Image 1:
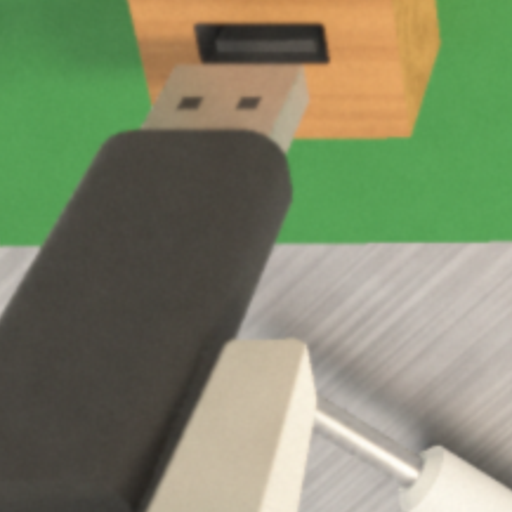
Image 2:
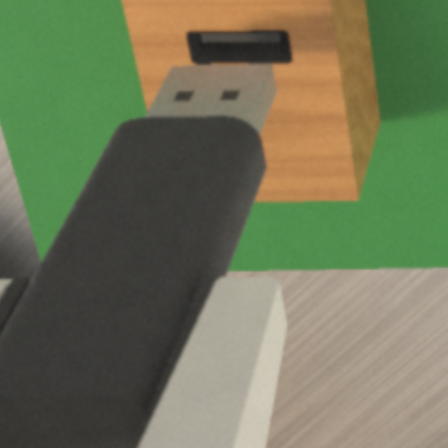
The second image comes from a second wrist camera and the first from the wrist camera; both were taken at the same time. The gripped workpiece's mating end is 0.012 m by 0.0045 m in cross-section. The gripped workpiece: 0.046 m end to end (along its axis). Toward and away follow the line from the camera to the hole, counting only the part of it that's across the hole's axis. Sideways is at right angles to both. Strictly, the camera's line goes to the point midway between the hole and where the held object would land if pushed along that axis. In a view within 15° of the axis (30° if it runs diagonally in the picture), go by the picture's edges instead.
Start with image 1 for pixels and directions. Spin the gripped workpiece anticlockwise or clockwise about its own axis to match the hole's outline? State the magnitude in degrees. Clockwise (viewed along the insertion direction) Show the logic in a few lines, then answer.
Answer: Across its tip, its midline runs from (179, 82) to (307, 81)
Matched to the hole, that would run from (179, 82) to (307, 81)
So it's rolled about 0°
Answer: 0°
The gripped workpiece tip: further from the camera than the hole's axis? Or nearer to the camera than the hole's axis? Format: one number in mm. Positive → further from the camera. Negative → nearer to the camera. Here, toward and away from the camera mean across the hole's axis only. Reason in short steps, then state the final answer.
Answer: Image 1: tip at (243, 82), hole at (262, 44)
Image 2: tip at (225, 78), hole at (239, 47)
Let g be the gap along the axis, d the offset away from image 1's camera, and s the offset to the right in image 1
s ≈ 0.0 mm
In image 1 it looks 3.8 mm out along the axis: 0.66 g + 0.75 d = 3.8
In image 2 it looks 3.9 mm out along the axis: 0.66 g - 0.75 d = 3.9
Solving: g = 5.8 mm, d = -0.1 mm
Answer: -0.1
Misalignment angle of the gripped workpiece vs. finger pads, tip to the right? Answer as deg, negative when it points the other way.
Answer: 1
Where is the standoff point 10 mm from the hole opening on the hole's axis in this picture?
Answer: (228, 112)
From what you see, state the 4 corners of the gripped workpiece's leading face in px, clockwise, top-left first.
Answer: (175, 63), (304, 62), (310, 100), (183, 101)
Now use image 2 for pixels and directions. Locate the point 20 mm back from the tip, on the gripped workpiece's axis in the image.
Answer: (166, 203)
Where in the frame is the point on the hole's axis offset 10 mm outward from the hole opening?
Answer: (213, 101)
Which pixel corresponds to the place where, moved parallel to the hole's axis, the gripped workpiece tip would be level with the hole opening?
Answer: (239, 47)
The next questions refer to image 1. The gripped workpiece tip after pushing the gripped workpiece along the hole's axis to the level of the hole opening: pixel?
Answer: (262, 43)
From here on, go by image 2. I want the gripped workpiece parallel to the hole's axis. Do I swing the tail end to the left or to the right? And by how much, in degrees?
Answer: 0°
